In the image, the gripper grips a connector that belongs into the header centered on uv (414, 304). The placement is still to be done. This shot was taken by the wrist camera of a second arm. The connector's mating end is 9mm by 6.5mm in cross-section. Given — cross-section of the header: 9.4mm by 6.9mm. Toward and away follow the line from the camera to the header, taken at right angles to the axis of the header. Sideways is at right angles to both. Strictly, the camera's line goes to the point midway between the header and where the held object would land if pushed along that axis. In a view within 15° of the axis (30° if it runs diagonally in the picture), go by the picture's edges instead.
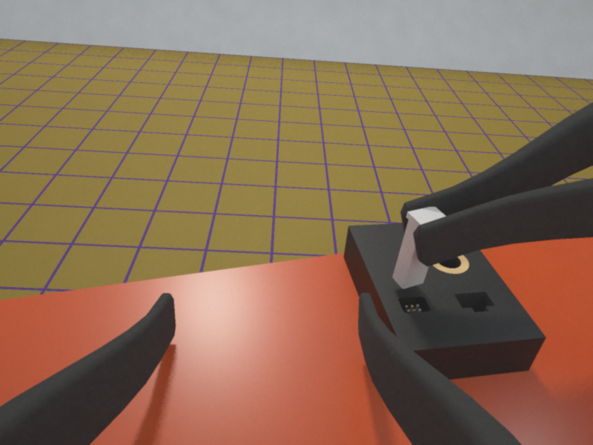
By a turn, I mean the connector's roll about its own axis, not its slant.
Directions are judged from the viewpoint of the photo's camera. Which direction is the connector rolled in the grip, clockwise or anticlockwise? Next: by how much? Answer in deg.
15 degrees anticlockwise

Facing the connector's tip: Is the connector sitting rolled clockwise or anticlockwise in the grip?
Clockwise
